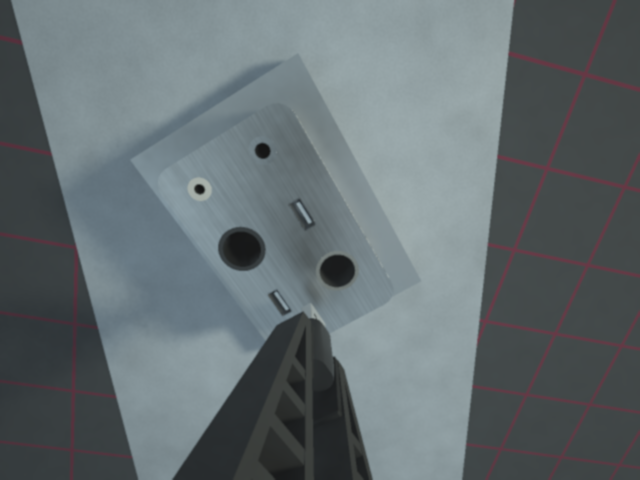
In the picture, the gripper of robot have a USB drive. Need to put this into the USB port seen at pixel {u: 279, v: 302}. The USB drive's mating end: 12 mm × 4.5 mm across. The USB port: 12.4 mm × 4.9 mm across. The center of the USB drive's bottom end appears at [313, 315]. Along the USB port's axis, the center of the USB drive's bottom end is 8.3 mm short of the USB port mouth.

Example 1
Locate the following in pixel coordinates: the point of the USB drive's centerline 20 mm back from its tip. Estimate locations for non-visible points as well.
[315, 346]
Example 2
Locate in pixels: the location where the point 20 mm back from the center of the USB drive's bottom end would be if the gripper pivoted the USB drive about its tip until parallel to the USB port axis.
[314, 345]
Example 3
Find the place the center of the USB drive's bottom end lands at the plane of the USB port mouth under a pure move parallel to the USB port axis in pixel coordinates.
[313, 305]
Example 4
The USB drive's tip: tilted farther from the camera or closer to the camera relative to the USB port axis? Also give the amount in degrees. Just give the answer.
1° closer
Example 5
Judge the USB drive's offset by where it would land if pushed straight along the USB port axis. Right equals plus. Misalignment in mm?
15 mm
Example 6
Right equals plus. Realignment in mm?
-15 mm
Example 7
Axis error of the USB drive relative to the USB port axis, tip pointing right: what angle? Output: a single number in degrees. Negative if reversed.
0
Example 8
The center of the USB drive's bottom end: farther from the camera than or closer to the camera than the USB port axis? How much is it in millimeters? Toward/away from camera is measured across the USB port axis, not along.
1 mm farther
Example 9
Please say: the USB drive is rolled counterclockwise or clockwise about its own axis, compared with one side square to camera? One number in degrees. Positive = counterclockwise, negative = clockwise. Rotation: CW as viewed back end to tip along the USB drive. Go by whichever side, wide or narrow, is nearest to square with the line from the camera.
28
